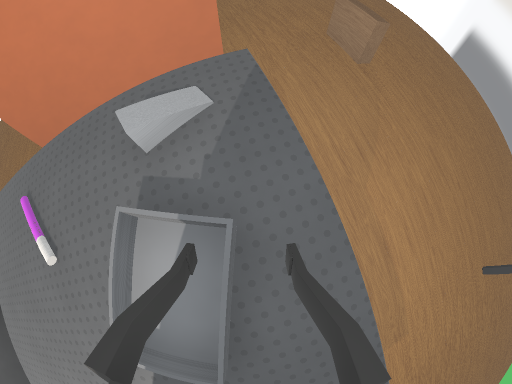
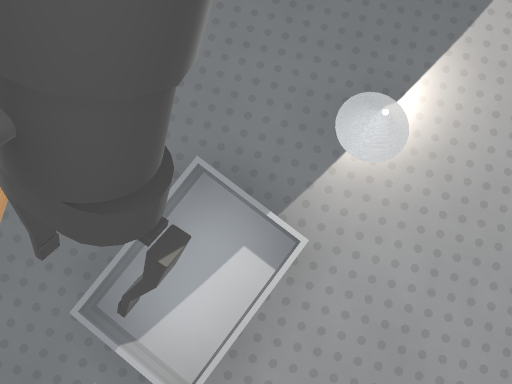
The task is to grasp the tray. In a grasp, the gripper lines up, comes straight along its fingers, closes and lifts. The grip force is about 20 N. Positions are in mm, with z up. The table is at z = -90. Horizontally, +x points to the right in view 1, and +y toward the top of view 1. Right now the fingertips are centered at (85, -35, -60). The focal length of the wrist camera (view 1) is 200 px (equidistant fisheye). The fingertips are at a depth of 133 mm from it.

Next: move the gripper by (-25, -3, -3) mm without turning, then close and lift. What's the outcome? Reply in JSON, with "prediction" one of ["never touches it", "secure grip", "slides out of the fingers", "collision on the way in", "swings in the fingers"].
{"prediction": "secure grip"}

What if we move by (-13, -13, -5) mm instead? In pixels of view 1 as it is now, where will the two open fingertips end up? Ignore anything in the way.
(181, 268) and (266, 270)

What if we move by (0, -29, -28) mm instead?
(205, 285) and (280, 285)
